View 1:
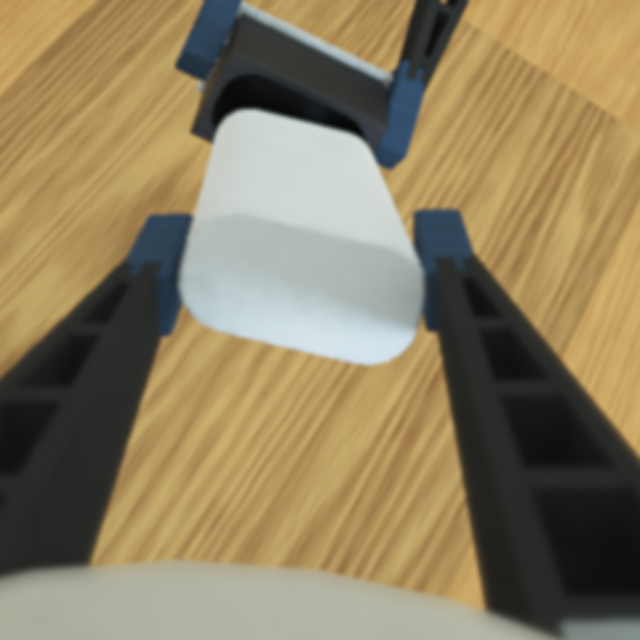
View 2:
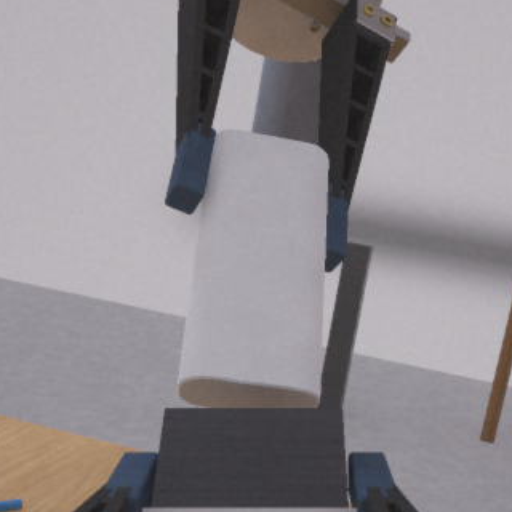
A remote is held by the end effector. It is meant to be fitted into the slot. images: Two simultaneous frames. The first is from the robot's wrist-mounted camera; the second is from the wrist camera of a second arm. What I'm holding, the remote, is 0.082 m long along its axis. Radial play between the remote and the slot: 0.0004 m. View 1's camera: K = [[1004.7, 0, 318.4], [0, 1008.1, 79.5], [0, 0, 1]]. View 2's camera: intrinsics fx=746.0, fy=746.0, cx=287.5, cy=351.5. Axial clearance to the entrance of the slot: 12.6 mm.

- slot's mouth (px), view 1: [288, 130]
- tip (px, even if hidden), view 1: [292, 162]
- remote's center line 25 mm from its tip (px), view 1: [295, 190]
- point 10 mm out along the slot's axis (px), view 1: [286, 149]
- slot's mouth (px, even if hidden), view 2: [255, 436]
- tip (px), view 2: [248, 398]
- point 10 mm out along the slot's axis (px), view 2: [256, 404]
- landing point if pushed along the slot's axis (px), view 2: [246, 438]
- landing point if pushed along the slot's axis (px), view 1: [295, 137]

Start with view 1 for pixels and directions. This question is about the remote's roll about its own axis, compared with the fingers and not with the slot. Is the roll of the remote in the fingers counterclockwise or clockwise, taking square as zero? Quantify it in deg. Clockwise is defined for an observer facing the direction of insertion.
16.4 degrees clockwise

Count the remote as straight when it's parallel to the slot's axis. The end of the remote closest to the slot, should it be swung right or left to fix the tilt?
It should be swung right.

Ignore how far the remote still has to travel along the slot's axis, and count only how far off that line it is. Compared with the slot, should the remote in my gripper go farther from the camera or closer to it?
It should go closer to the camera.

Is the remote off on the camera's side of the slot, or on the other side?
the other side

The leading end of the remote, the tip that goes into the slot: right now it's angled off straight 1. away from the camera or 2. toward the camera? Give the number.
1

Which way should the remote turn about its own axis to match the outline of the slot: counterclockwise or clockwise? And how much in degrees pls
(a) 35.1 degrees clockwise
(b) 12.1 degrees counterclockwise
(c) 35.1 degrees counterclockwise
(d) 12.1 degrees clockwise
d

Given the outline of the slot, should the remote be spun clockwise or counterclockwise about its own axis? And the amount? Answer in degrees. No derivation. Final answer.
12.1 degrees clockwise
